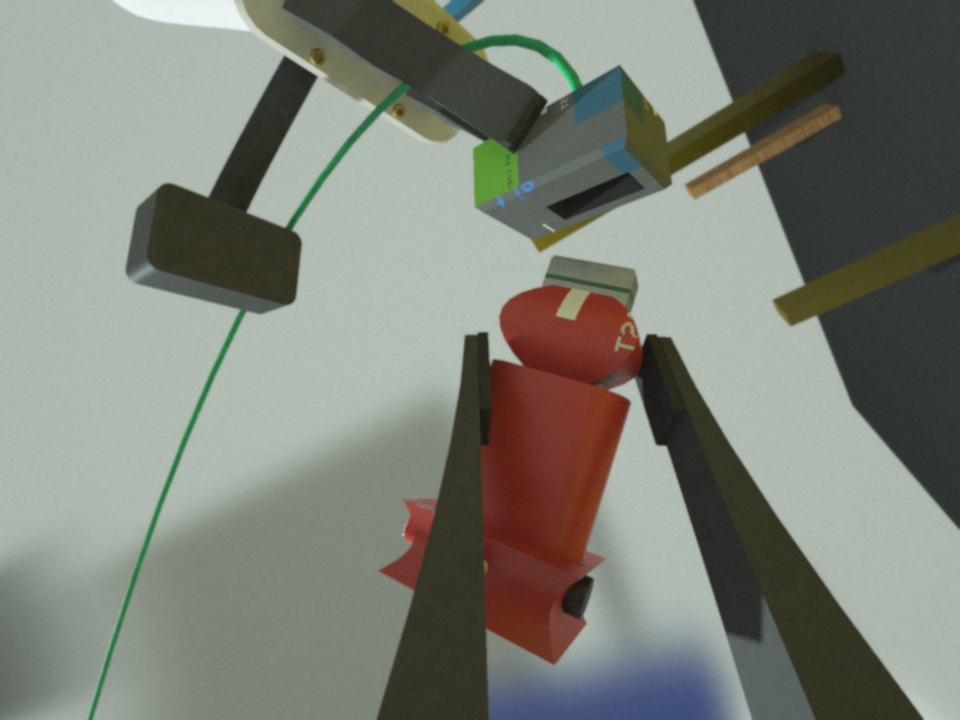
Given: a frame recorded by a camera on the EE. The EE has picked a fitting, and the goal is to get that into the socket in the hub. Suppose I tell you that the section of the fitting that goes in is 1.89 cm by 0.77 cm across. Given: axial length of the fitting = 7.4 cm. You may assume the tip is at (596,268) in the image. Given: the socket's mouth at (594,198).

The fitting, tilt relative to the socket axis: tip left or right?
Right
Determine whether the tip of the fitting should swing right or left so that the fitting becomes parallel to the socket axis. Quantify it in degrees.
21° left
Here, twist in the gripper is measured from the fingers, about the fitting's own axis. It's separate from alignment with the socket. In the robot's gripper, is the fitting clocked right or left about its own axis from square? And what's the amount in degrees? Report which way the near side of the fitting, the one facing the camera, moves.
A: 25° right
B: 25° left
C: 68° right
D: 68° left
B
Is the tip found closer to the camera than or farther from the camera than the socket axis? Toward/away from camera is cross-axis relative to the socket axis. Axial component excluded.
Farther
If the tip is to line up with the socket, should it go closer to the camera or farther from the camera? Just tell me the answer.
Closer
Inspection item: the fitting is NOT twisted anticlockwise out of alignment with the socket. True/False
True
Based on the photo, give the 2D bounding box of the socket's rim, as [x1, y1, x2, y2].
[545, 171, 645, 220]
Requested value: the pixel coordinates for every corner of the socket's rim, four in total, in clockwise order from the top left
(545,206), (628,171), (645,188), (565,220)
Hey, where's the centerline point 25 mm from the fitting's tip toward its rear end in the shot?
(561,374)
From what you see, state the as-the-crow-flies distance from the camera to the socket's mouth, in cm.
11.6 cm
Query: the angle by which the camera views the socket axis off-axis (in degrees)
61
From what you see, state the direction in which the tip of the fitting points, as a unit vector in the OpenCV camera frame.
[0.33, -0.94, 0.12]
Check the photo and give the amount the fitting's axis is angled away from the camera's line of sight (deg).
70
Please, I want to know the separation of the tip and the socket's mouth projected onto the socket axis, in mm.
12.6
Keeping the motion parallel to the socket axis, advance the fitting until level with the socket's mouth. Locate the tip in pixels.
(591,216)
